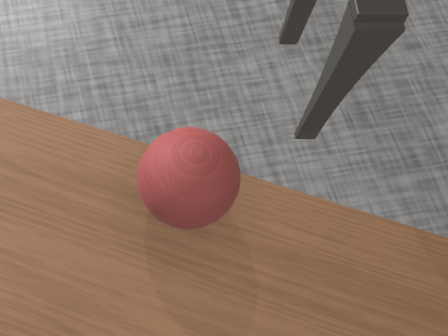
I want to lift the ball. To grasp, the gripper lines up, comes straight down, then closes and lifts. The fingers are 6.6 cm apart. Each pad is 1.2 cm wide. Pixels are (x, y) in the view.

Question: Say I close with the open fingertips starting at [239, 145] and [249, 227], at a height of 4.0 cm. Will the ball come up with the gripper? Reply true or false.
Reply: false
